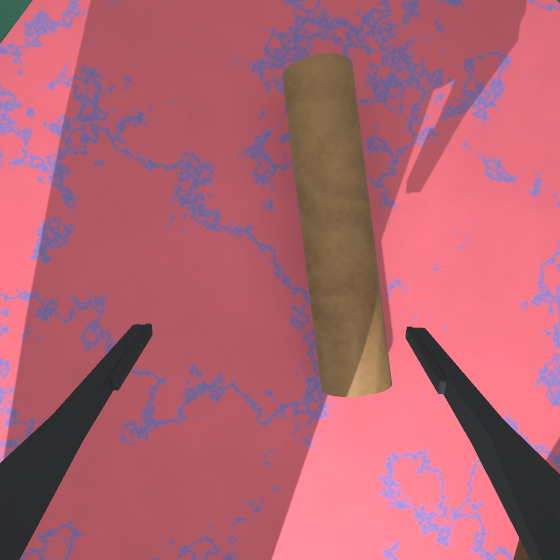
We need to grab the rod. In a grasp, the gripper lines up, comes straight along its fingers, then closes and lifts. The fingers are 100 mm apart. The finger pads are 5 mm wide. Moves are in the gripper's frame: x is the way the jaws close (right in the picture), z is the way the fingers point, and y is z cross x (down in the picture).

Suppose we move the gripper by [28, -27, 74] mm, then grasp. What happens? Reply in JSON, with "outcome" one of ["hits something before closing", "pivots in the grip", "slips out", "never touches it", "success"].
{"outcome": "success"}
